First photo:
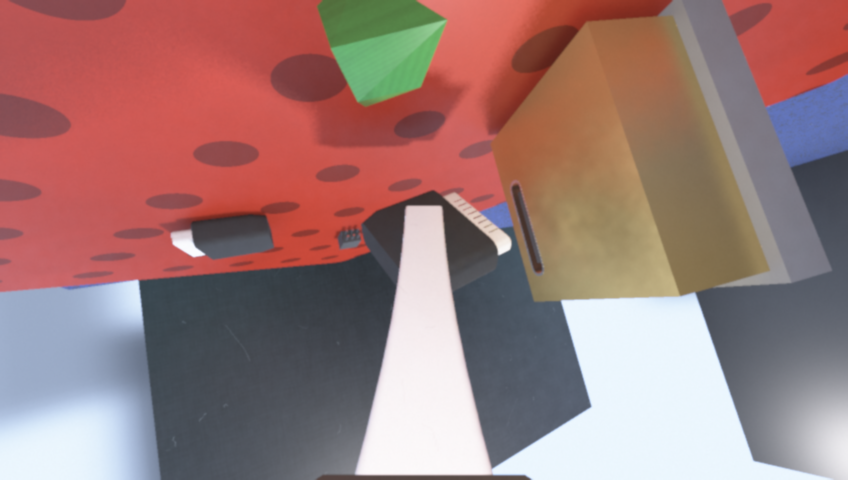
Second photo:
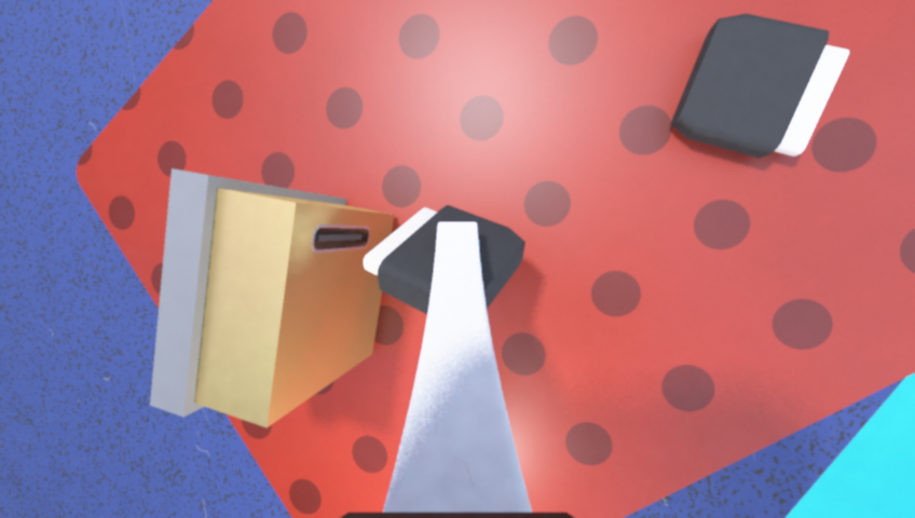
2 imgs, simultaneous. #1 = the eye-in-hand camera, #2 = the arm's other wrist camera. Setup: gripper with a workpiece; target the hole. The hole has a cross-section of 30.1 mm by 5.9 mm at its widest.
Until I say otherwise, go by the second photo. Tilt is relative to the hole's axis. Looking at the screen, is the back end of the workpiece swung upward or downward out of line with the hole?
downward

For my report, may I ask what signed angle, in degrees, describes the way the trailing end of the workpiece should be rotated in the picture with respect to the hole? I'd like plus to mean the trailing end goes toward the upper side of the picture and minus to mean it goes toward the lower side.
+11°

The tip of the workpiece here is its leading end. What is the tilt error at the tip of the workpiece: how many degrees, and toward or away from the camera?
12° away from the camera

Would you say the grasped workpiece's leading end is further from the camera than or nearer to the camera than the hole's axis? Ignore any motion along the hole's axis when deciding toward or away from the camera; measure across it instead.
Further

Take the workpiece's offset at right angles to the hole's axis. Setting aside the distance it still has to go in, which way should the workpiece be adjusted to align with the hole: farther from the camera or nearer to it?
Nearer

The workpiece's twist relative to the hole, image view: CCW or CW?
CCW
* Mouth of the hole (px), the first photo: [526, 227]
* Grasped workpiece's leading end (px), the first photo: [479, 219]
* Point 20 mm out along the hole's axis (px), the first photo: [468, 239]
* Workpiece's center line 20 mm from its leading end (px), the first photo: [427, 241]
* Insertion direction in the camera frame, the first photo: [0.96, -0.20, 0.21]
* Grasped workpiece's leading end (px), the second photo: [397, 236]
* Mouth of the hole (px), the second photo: [344, 238]
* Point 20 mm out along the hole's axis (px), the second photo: [408, 251]
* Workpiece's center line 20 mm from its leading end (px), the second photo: [453, 261]
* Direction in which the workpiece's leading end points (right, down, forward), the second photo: [-0.84, -0.37, 0.40]
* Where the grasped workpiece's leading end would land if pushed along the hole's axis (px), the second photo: [356, 228]
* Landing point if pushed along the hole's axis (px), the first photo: [517, 211]

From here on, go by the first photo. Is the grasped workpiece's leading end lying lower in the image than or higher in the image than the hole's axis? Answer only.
Higher

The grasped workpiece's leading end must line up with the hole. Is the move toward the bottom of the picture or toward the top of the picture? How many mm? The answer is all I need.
5.6 mm down
